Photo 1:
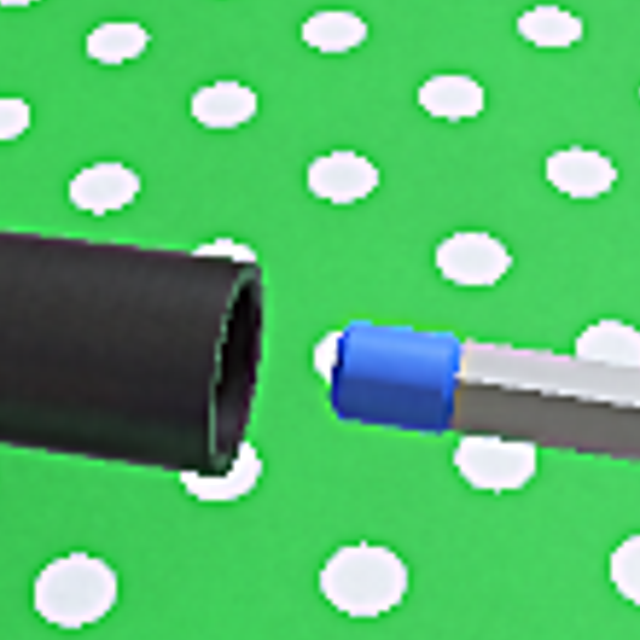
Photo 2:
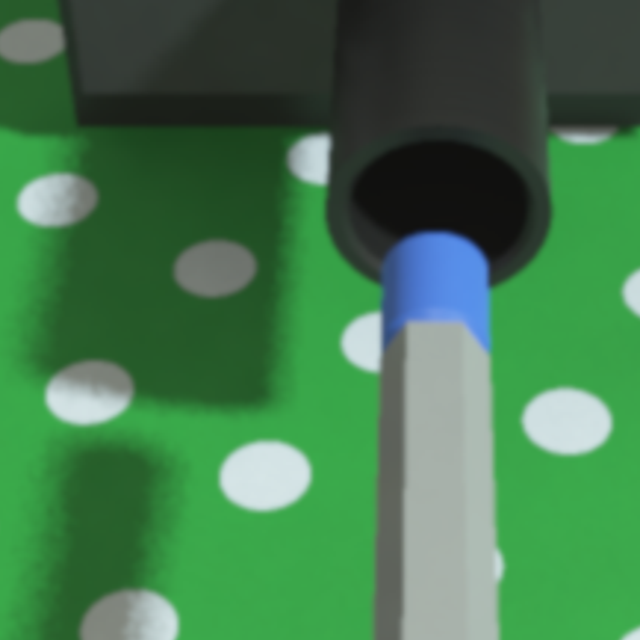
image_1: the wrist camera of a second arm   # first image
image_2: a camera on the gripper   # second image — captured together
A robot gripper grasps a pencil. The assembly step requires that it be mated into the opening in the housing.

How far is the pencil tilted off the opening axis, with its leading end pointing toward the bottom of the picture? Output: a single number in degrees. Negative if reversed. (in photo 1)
+1
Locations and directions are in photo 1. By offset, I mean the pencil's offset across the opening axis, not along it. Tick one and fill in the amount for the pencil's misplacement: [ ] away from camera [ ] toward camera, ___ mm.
Toward camera, 2.2 mm
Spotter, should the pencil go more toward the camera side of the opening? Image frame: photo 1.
No
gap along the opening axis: 9.6 mm
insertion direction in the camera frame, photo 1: [-0.98, -0.17, 0.14]
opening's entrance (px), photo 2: [438, 215]
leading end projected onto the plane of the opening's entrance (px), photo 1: [235, 355]
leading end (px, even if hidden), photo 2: [434, 265]
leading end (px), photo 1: [337, 369]
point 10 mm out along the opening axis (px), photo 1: [343, 385]
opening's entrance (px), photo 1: [238, 369]
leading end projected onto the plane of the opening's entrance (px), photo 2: [434, 193]
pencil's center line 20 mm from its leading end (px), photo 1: [555, 402]
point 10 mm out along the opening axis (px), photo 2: [438, 290]
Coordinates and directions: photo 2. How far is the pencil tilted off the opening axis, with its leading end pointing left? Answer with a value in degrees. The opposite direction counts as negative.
0
